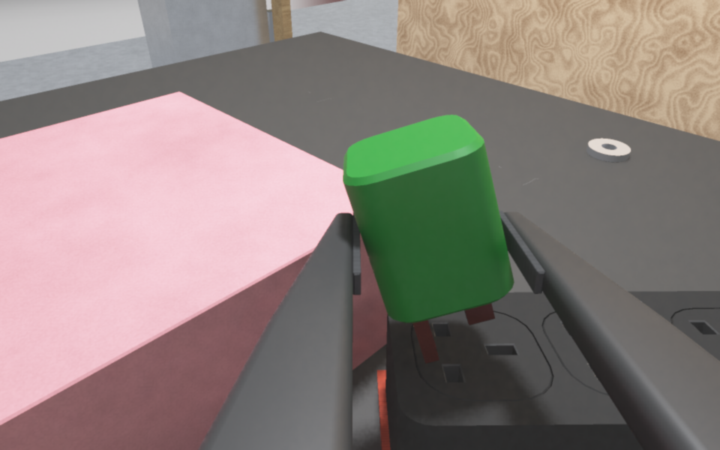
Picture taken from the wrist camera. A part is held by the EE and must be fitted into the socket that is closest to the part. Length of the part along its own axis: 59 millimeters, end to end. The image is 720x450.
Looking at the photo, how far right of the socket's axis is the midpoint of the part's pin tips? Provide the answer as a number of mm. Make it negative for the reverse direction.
-6.9
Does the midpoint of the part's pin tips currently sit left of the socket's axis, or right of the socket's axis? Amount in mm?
Left, 6.9 mm
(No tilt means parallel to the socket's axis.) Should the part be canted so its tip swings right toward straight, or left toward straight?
Left
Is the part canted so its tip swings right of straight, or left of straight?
Right
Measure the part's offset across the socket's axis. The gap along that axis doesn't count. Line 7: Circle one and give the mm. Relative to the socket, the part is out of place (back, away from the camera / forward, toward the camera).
Forward, toward the camera, 2.5 mm
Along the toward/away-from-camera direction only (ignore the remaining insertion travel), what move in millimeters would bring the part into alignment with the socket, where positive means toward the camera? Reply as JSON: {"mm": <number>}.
{"mm": -2.5}
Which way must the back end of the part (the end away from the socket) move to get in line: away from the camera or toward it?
Away from the camera
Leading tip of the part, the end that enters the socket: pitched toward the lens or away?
Away
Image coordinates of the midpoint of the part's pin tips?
(456, 325)
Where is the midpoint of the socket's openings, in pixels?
(477, 349)
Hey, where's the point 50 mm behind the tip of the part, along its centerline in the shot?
(415, 175)
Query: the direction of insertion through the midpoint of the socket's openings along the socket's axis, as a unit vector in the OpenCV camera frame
[0.00, 0.92, 0.40]
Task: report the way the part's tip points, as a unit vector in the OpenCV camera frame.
[0.29, 0.88, 0.38]
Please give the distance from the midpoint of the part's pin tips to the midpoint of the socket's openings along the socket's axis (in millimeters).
9.4 mm
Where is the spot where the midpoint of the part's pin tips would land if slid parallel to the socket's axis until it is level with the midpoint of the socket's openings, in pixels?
(454, 351)
